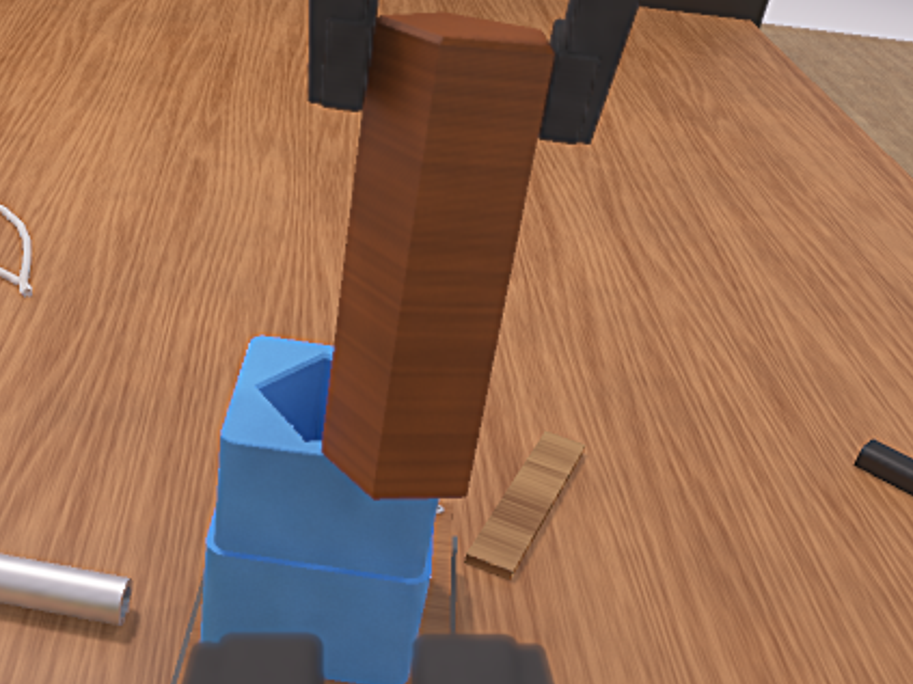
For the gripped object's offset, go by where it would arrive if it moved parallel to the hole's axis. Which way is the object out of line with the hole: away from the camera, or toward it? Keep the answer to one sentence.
It is out of line toward the camera.
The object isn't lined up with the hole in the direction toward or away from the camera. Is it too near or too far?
Too near
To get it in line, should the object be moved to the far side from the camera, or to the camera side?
To the far side from the camera, 31.5 mm.
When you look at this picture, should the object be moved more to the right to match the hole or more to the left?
left
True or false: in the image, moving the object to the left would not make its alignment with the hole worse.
True
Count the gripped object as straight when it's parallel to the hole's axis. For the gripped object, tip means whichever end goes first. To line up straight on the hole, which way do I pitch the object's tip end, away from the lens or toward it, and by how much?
Away from the lens, 7°
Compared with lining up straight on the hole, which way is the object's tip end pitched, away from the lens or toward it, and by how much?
Toward the lens, 7°
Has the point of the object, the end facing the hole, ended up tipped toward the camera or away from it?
Toward the camera
